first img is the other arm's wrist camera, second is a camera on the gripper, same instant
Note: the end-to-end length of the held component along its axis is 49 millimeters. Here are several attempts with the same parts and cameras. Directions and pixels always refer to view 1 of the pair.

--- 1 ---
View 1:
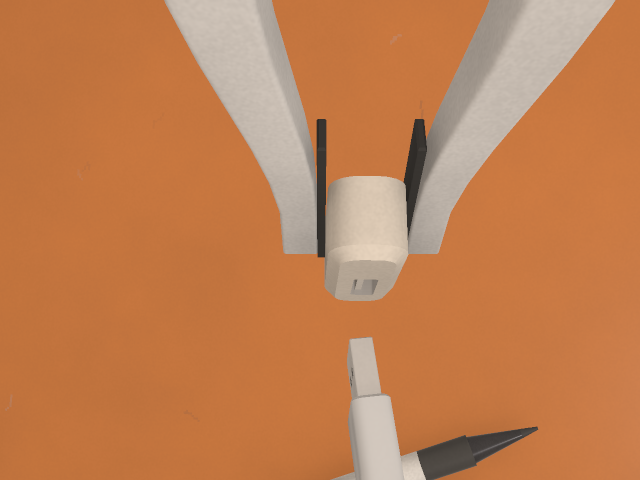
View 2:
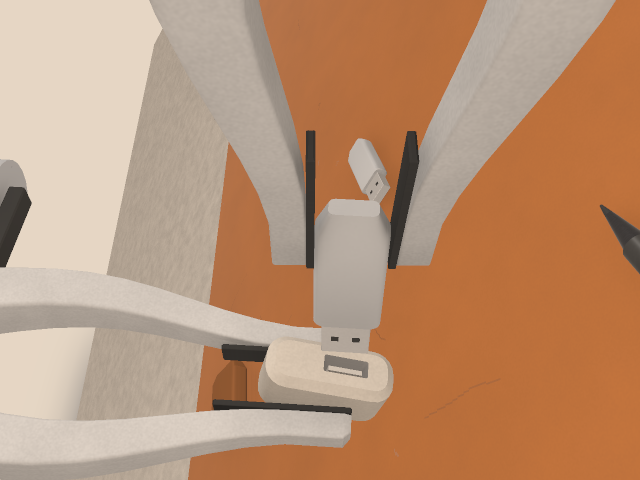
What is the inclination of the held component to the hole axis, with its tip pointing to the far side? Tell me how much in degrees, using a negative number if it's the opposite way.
12

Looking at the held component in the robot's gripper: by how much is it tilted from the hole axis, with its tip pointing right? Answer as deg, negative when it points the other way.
-7

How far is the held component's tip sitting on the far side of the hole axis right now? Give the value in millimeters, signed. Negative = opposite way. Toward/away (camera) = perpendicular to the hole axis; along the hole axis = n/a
-4

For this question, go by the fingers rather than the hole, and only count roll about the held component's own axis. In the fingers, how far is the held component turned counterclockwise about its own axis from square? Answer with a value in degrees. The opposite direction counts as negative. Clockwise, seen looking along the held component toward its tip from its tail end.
-4

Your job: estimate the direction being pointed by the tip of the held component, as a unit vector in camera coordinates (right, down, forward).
[-0.11, -0.85, 0.52]

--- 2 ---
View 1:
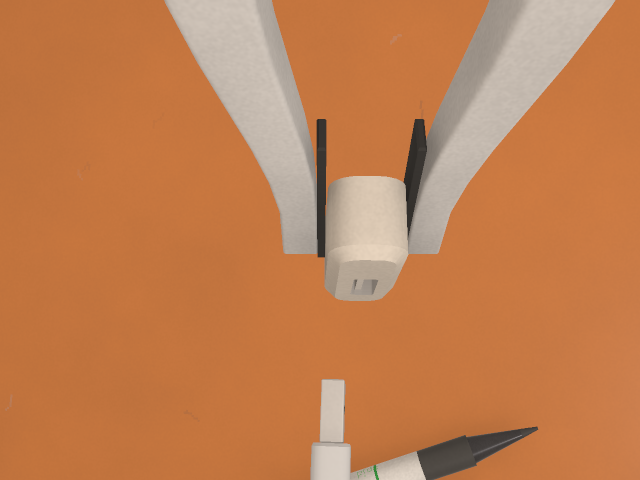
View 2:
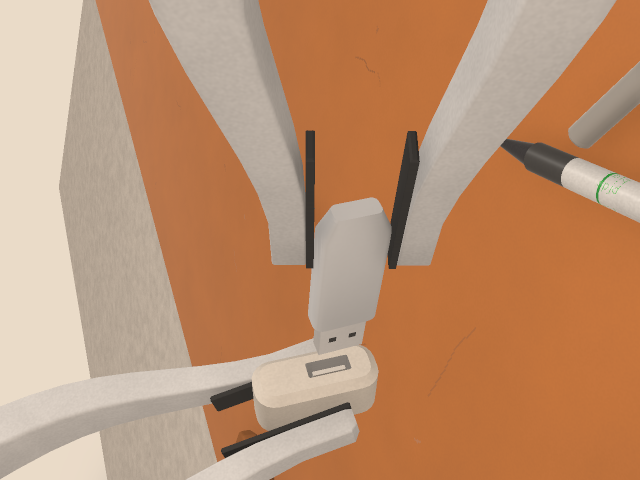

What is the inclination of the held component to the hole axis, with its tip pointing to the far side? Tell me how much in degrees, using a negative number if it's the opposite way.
-2

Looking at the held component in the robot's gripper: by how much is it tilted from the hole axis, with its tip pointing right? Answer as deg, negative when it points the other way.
2

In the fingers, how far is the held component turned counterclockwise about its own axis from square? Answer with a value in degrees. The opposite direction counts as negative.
19

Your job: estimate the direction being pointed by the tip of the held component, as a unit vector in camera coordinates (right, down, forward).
[0.04, -0.96, 0.28]

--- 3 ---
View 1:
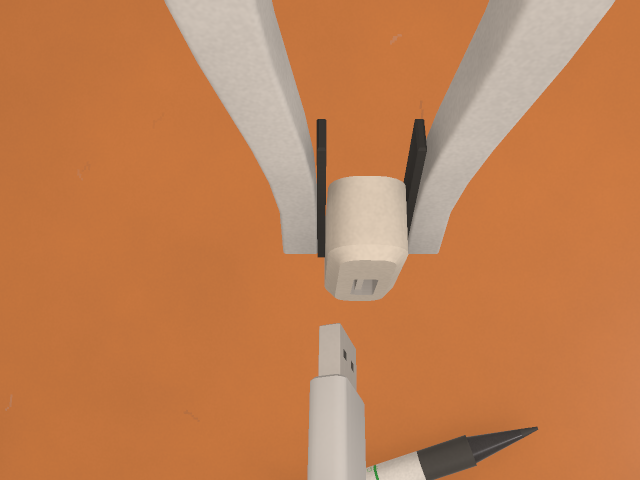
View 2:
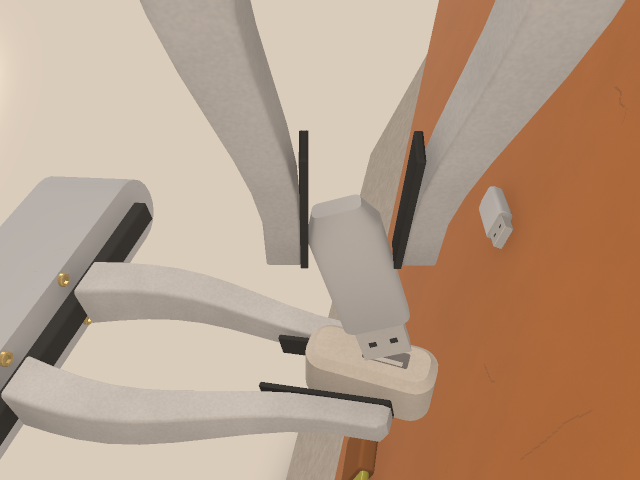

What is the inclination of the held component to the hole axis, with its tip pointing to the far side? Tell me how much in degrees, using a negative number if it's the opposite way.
18

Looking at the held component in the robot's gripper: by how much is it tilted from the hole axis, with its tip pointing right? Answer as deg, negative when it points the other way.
0

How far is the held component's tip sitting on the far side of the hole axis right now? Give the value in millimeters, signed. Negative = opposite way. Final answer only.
0

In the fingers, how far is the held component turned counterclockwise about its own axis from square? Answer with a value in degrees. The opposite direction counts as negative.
1

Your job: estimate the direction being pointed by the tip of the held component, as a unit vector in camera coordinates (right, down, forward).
[0.02, -0.80, 0.59]

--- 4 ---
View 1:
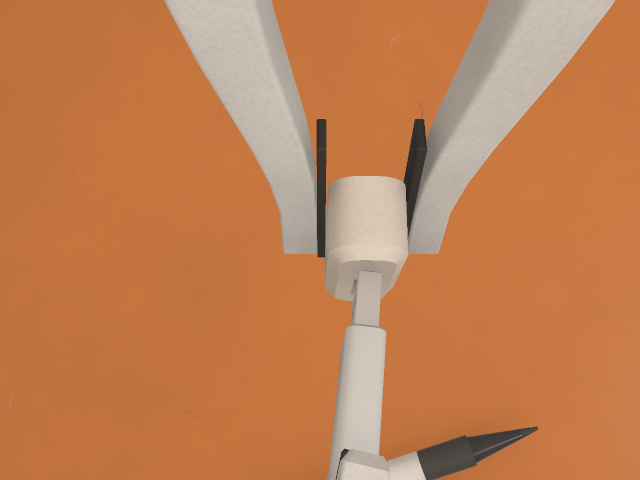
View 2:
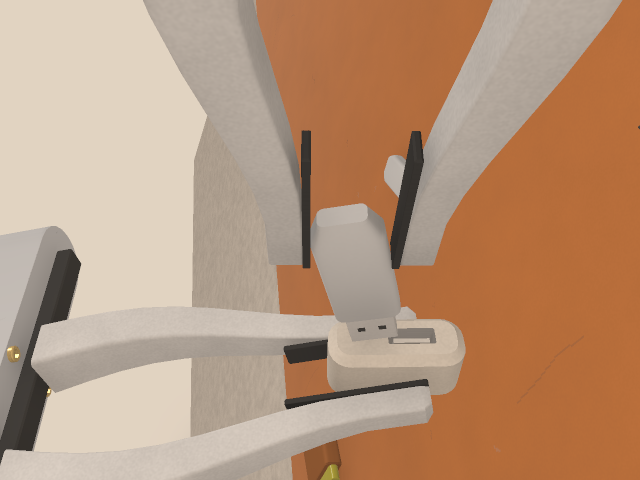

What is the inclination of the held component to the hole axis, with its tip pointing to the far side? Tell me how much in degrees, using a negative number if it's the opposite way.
13

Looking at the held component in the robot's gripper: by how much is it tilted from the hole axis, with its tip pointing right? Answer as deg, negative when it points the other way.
5

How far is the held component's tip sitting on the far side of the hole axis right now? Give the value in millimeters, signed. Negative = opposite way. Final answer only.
-10

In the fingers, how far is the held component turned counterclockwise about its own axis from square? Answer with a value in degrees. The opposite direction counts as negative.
1

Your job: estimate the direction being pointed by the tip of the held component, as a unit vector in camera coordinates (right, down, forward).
[0.11, -0.85, 0.52]

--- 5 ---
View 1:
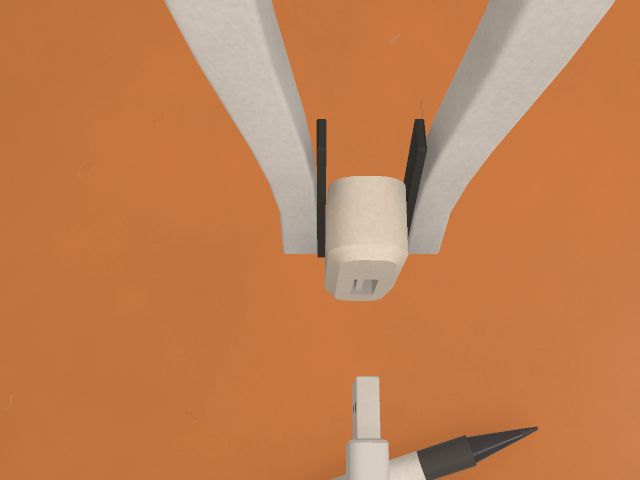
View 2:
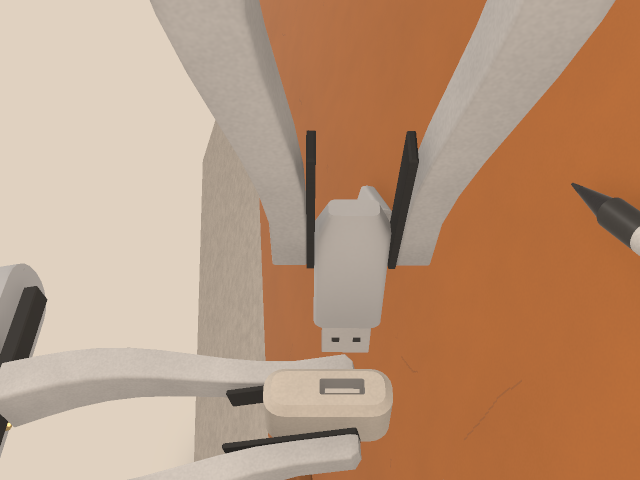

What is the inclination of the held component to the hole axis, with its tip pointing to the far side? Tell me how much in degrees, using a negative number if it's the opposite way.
0

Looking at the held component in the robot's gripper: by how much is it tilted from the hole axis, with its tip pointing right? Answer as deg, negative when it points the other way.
0

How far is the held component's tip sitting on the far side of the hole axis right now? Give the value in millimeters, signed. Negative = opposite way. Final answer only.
0

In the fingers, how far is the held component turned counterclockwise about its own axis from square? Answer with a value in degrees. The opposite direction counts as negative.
0

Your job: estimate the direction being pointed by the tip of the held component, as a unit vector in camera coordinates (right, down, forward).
[0.00, -0.95, 0.32]

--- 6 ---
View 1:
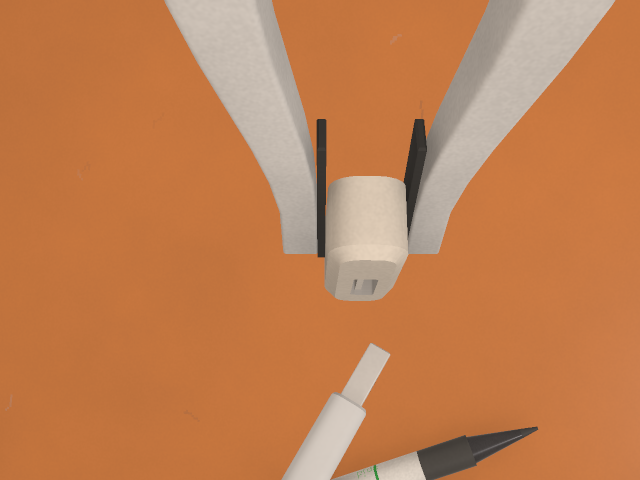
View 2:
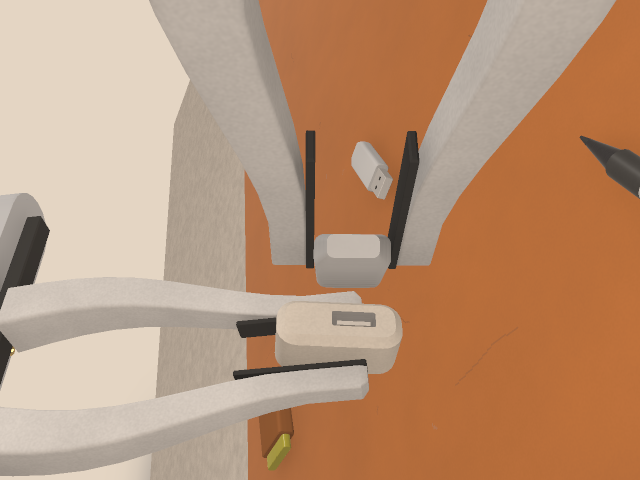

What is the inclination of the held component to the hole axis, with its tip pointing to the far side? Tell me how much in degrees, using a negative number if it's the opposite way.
9

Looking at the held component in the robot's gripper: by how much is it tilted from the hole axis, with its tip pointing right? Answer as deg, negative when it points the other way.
30

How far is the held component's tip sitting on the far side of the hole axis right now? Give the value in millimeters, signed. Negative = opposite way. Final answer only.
-3

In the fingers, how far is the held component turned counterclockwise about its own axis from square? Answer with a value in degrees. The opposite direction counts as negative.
-1

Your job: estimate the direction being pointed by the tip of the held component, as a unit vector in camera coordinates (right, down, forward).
[0.51, -0.78, 0.37]
